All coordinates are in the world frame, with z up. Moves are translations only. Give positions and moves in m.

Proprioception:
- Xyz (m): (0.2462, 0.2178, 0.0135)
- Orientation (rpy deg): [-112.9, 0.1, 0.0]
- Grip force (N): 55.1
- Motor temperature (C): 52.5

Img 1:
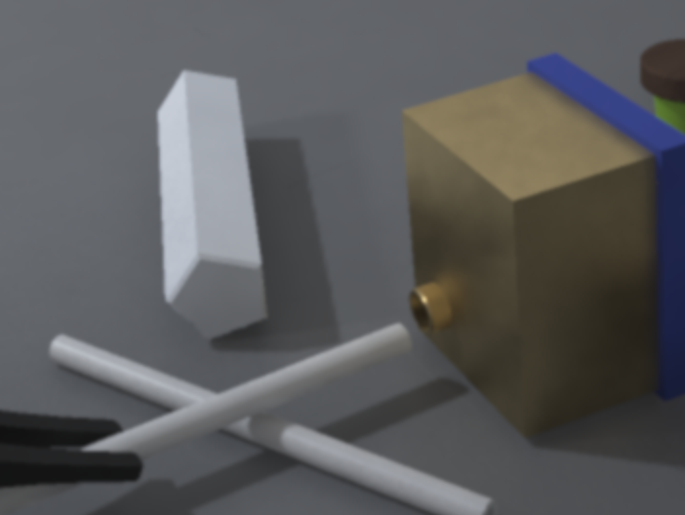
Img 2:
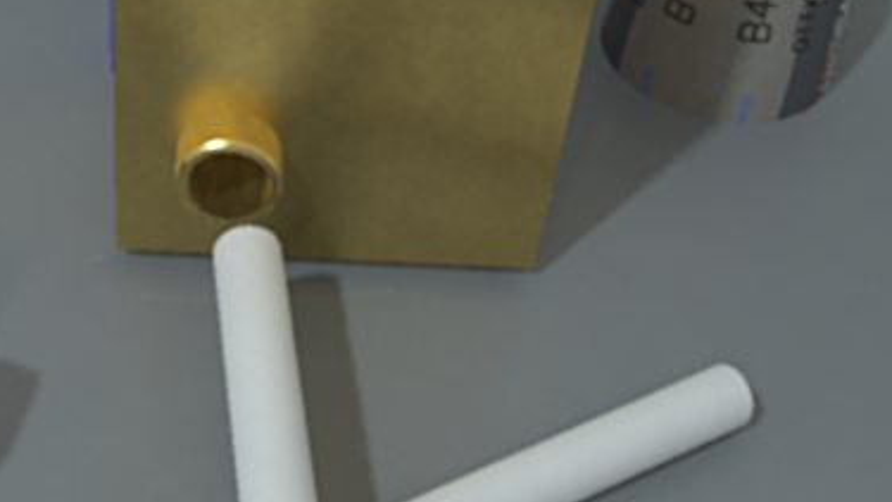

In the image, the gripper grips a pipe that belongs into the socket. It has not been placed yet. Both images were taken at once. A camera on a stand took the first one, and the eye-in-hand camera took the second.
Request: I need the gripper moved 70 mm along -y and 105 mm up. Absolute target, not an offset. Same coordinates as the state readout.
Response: (0.2462, 0.1478, 0.1185)
